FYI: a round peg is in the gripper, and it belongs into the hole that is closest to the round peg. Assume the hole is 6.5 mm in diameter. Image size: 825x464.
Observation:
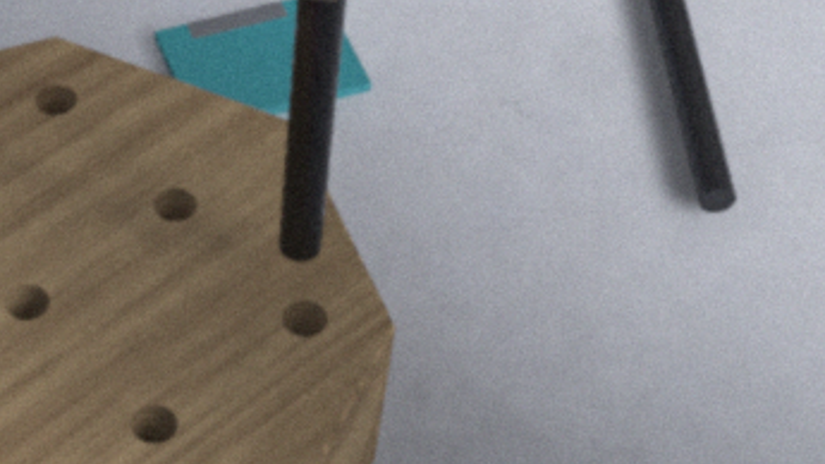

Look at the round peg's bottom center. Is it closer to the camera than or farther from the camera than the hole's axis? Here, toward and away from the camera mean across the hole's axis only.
Farther
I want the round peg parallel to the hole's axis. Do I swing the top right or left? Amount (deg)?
0 deg
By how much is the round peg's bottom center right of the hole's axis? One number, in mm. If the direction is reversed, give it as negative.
-2
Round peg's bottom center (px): (299, 245)
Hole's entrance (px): (304, 318)
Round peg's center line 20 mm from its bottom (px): (308, 146)
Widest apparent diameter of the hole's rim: 46 px
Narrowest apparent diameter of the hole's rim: 36 px
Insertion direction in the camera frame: [0.03, 0.56, 0.83]
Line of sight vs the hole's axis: 38 deg
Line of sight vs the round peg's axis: 40 deg
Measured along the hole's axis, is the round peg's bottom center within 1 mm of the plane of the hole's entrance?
No
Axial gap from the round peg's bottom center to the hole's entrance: 9 mm
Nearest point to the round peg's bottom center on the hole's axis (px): (308, 279)
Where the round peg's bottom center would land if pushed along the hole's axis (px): (296, 285)
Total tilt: 0 deg
